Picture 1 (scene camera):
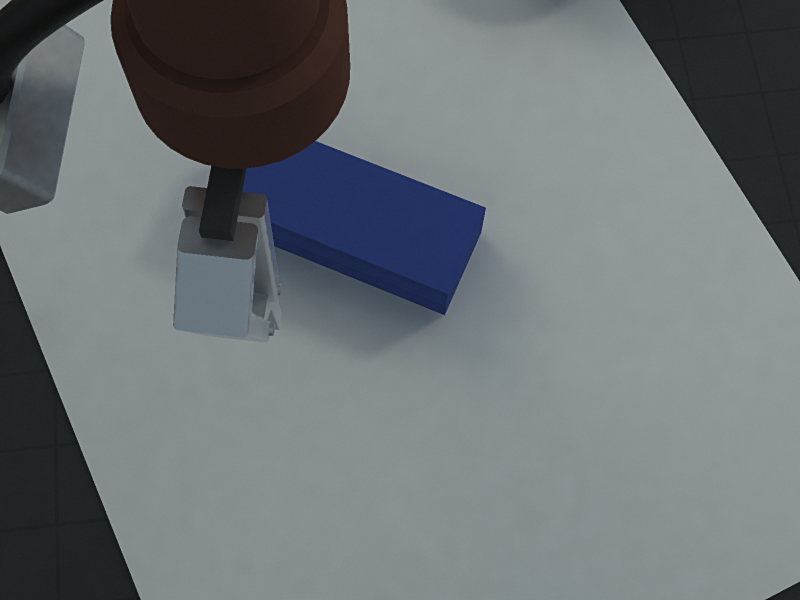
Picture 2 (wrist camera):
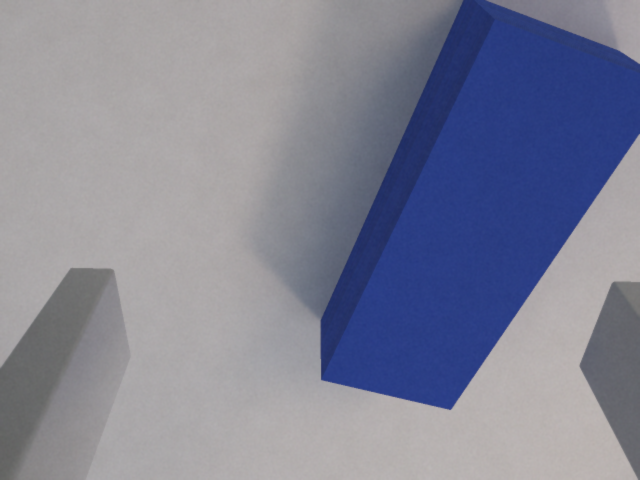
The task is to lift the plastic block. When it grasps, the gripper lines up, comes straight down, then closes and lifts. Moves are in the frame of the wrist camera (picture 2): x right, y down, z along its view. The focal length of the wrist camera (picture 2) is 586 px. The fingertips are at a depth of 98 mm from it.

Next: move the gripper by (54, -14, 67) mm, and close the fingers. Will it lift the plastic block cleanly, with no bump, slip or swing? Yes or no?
No

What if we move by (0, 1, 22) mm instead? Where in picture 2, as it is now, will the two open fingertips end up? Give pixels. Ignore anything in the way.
(159, 305) and (545, 314)

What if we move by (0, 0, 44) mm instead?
(184, 291) and (510, 299)

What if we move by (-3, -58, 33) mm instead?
(157, 32) and (511, 45)

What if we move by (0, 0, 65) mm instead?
(201, 285) and (486, 292)

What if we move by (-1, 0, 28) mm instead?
(160, 299) and (528, 307)

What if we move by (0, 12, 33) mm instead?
(173, 352) and (526, 360)

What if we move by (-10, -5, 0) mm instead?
(63, 282) and (536, 294)
